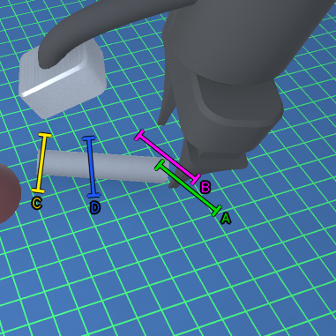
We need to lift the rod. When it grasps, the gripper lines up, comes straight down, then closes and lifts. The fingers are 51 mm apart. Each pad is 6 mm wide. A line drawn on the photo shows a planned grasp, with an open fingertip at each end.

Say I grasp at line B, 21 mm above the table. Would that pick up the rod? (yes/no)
no
